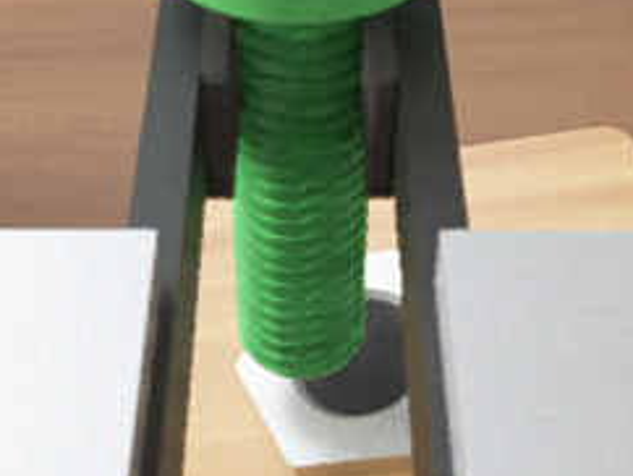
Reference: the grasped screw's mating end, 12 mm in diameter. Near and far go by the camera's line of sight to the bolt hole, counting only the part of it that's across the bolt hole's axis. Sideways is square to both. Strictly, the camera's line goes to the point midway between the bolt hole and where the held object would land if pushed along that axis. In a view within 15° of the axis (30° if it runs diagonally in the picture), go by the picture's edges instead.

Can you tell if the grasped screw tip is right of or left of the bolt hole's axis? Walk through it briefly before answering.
Leading end at [300, 329], bolt hole at [359, 351]
Gap along the axis ≈ 4.2 mm
Pushed straight in, it lands at [313, 353]
Its miss has a component of 42.3 px left
Scale that way ≈ 10.68 px/mm
Offset = 42.3 / 10.68 = 4.0 mm
=> left

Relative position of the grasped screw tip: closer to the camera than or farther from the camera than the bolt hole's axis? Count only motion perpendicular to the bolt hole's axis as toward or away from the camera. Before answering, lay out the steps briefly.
Leading end at [300, 329], bolt hole at [359, 351]
Gap along the axis ≈ 4.2 mm
Pushed straight in, it lands at [313, 353]
Its miss has a component of 20.0 px farther from the camera
Scale that way ≈ 9.07 px/mm
Offset = 20.0 / 9.07 = 2.2 mm
=> farther

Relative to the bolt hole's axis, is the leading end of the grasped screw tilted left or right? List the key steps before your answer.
Leading end at [300, 329]
30 mm back along its center line: [300, 87]
If it were straight, that would be at [194, 123]
The difference has a component of 110.8 px right
At about 12.67 px/mm, that's 110.8 / 12.67 = 8.7 mm
Its tail end leans asin(8.7 / 30) = 17° that way, so its leading end points left
=> left

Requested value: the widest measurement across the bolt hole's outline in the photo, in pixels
131 px

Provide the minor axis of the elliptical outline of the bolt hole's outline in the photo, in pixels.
111 px

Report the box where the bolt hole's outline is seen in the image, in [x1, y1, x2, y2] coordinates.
[297, 294, 422, 411]

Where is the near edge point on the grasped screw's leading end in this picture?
[323, 378]

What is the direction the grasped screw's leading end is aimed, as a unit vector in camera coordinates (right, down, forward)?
[0.00, 0.81, 0.58]

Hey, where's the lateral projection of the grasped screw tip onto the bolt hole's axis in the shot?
[347, 326]
